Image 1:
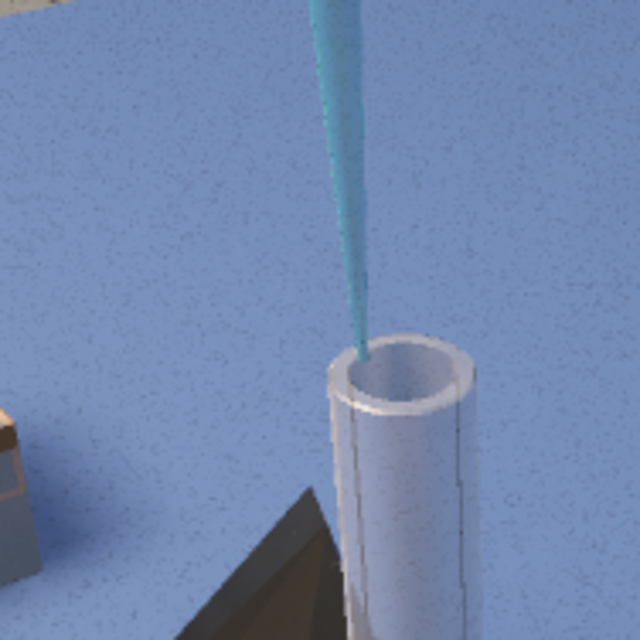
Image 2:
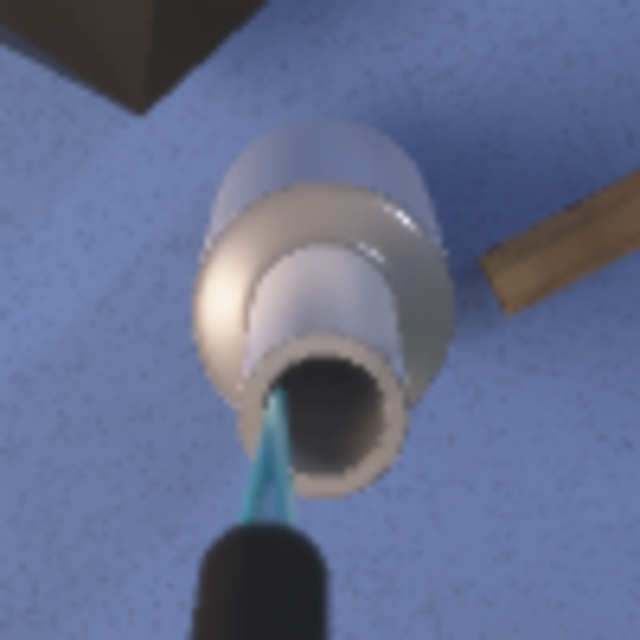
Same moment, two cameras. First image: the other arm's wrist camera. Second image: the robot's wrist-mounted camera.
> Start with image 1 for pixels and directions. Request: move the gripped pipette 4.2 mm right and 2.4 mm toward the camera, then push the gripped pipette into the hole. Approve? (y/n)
No. Swing the gripped pipette's rear end 4 degrees away from the camera, pivoting on its tip. Then make that move, and push it straight in.
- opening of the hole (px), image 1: (402, 371)
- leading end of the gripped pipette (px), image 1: (363, 359)
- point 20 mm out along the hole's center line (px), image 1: (393, 202)
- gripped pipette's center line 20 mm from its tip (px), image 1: (350, 197)
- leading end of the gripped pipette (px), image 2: (277, 394)
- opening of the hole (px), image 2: (323, 416)
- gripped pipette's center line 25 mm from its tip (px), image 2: (271, 472)
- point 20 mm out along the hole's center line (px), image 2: (323, 463)
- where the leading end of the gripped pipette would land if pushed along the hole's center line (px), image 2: (278, 393)
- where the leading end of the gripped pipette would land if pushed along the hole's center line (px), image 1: (363, 361)
